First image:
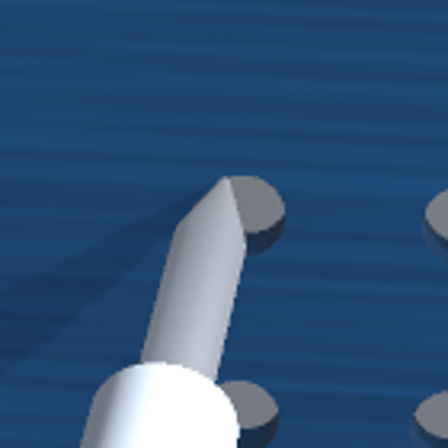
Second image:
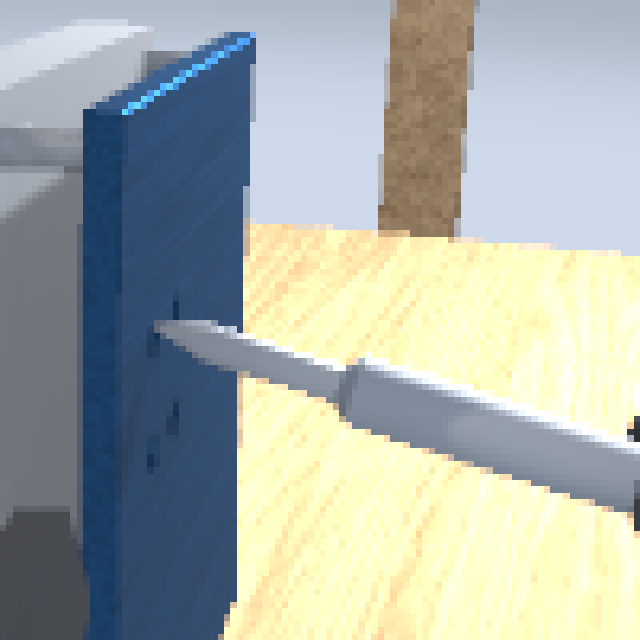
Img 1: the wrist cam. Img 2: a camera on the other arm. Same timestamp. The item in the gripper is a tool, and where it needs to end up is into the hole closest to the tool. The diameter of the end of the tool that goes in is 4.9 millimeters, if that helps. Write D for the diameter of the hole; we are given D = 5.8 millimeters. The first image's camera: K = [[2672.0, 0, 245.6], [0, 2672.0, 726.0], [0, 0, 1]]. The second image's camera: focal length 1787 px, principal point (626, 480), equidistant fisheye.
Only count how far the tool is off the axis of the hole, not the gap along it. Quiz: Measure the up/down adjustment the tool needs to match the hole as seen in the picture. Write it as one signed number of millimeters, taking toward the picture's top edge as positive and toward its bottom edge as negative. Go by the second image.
-2 mm

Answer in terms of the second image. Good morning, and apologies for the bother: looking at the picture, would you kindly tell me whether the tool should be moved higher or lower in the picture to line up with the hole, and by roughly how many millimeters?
Lower, by 2 mm

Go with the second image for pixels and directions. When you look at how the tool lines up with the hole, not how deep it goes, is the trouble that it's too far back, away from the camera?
No

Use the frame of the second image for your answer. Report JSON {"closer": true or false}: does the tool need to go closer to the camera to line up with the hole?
{"closer": false}

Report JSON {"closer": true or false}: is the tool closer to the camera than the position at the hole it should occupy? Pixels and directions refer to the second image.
{"closer": true}

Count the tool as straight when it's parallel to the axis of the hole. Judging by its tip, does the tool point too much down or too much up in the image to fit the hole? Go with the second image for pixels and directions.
up

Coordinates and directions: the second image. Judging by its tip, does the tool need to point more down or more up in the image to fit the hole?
down
